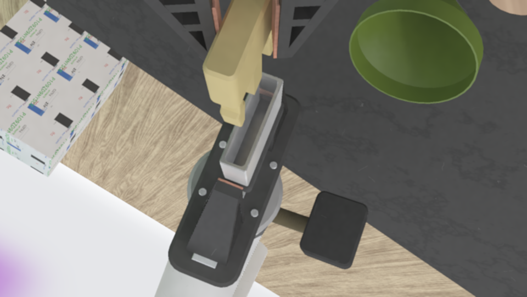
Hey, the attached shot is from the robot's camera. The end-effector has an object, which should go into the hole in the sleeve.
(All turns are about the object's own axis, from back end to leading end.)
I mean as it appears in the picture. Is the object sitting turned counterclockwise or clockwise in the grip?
clockwise
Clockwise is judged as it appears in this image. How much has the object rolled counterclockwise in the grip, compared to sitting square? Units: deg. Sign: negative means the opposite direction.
-24
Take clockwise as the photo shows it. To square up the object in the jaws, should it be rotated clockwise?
no
